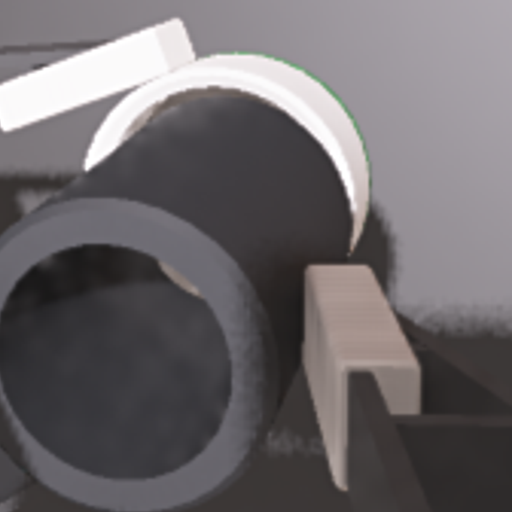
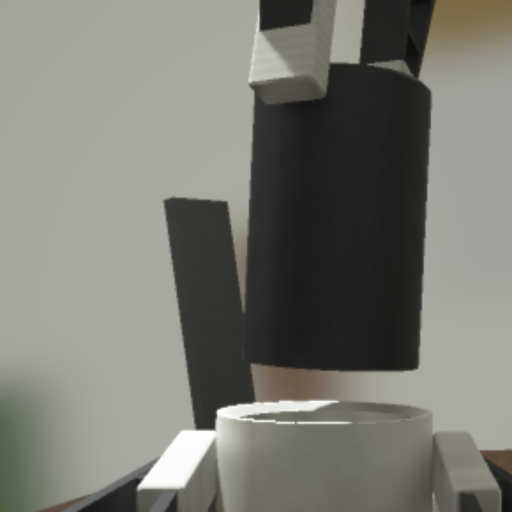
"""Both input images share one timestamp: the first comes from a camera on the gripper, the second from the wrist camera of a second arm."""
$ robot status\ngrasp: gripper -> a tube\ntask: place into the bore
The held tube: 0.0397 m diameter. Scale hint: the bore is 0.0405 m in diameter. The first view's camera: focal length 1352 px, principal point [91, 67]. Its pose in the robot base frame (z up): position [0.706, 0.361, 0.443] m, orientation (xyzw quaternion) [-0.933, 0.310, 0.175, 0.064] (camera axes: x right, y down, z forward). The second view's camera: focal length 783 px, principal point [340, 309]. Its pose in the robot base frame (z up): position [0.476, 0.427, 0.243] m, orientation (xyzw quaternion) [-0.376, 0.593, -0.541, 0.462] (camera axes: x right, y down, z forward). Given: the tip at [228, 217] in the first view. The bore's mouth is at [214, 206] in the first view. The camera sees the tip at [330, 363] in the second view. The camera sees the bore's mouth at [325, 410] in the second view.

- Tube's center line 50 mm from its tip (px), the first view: [139, 328]
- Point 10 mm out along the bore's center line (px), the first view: [200, 219]
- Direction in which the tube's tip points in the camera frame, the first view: [0.32, -0.17, 0.93]
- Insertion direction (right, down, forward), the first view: [0.31, -0.12, 0.94]
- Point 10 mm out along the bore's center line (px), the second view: [325, 365]
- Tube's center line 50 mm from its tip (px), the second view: [341, 141]
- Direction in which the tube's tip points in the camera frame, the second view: [-0.05, 1.00, 0.01]
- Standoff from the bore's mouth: 10 mm
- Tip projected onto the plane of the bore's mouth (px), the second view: [330, 408]
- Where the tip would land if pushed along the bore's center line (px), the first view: [241, 203]
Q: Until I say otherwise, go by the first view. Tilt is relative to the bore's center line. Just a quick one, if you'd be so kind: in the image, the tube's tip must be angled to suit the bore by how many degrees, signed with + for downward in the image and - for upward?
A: +3°
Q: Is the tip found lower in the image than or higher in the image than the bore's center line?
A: Higher
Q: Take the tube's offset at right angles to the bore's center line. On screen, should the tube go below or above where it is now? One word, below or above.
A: below
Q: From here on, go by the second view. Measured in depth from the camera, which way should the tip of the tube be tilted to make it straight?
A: Toward the camera
